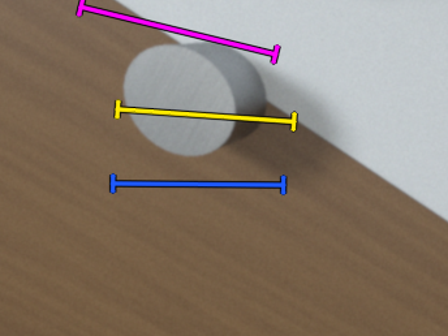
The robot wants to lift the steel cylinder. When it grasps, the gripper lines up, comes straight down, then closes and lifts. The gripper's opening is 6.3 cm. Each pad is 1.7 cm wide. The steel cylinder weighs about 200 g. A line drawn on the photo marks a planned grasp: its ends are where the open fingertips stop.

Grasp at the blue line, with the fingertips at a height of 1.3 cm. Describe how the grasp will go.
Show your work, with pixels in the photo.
Open fingertips: [112, 183] and [283, 184]
Way in: clear.
Between the pads: nothing. They close 0.5 cm to the side of it.
Answer: The fingers miss it, and close on air.
